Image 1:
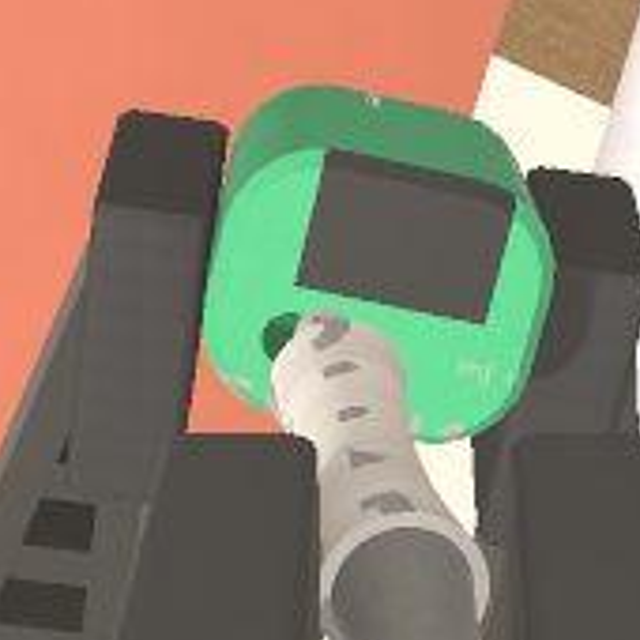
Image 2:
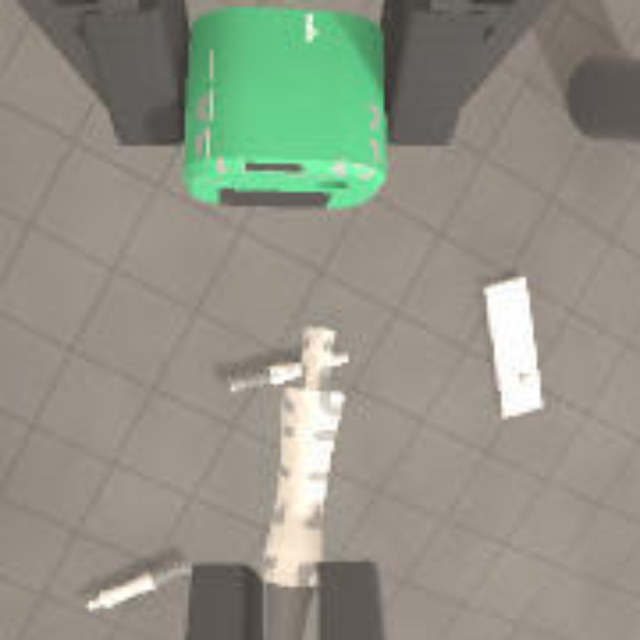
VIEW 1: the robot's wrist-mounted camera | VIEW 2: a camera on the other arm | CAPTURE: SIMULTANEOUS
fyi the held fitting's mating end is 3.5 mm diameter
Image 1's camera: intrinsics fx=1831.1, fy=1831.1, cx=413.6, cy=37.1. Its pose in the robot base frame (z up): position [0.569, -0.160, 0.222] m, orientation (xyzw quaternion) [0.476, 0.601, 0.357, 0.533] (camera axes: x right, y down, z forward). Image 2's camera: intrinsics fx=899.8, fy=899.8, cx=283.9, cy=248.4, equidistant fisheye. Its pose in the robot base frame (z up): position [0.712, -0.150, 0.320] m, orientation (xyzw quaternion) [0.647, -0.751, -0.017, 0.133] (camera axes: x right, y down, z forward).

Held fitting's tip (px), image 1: (323, 335)
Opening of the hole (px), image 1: (290, 339)
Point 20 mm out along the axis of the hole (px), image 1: (291, 472)
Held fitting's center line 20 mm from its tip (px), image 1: (370, 489)
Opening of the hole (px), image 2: (332, 185)
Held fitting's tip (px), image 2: (319, 329)
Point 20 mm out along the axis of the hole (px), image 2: (330, 362)
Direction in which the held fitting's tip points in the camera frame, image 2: [0.12, -0.98, 0.16]
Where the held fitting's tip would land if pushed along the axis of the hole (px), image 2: (321, 198)
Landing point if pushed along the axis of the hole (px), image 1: (318, 246)
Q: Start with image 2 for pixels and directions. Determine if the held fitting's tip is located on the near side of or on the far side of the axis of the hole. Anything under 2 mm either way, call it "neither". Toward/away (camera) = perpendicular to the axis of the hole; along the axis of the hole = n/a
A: Far side
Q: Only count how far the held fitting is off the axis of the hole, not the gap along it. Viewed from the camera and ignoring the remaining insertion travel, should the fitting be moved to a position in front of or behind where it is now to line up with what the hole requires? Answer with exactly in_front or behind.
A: in_front
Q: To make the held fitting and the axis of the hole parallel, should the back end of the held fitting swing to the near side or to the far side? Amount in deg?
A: 1° to the near side
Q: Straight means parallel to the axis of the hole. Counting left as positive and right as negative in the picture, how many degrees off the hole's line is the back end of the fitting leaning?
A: 6°
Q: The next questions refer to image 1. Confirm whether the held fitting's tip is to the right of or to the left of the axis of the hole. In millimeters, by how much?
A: 2.1 mm right
